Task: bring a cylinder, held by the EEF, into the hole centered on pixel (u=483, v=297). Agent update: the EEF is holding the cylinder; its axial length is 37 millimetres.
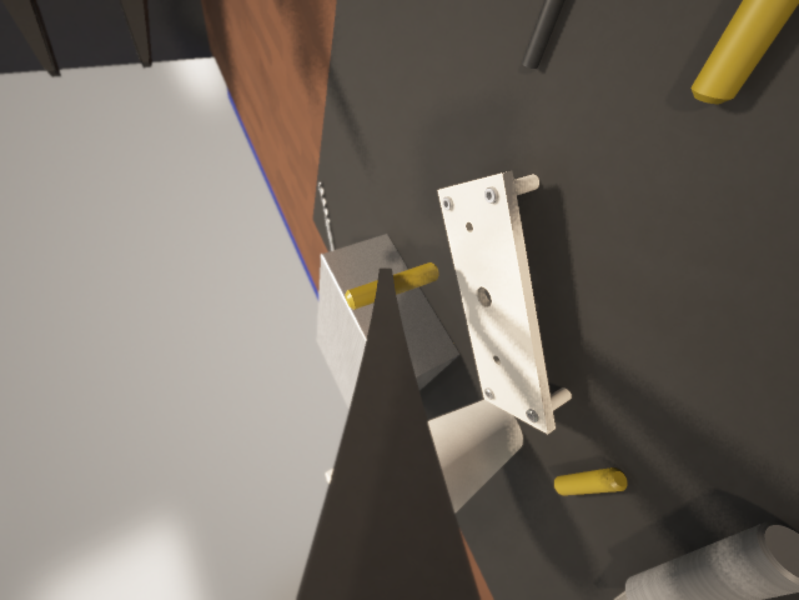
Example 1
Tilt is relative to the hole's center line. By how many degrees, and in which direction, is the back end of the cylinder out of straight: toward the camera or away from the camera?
4°, away from the camera

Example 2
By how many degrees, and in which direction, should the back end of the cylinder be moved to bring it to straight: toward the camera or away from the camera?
4°, toward the camera

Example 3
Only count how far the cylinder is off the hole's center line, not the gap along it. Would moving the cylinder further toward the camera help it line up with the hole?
Yes

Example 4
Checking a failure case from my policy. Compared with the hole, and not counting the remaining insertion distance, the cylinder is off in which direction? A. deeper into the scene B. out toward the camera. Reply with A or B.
A

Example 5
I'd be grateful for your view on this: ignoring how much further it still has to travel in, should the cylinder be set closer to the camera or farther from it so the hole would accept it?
closer

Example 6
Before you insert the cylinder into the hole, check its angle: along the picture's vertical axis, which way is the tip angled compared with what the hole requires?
Down

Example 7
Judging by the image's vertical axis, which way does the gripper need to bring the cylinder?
Down
